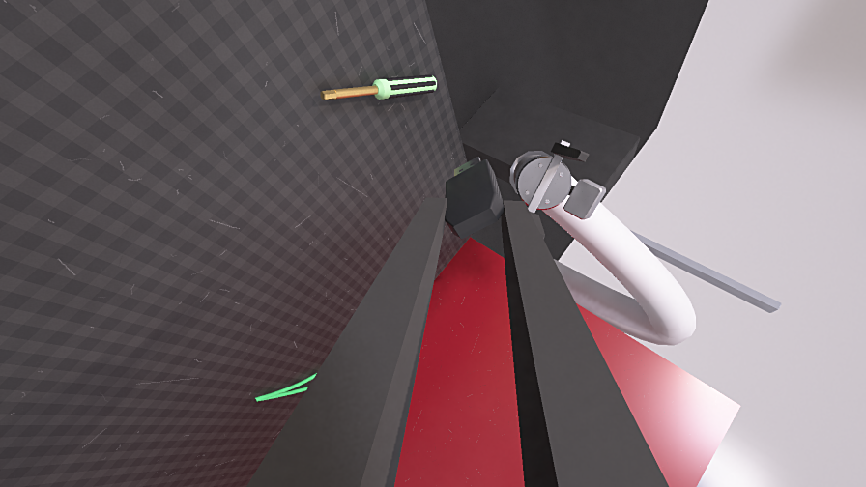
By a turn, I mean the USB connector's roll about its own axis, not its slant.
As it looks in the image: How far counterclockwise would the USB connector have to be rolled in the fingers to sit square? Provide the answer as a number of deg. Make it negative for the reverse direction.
-31
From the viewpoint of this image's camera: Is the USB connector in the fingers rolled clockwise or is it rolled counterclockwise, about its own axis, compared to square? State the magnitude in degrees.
31° counterclockwise
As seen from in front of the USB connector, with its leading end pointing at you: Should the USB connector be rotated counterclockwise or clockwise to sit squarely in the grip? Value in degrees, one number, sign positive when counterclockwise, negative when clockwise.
31
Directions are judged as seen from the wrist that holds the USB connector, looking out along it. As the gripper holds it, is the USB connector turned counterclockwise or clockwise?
counterclockwise
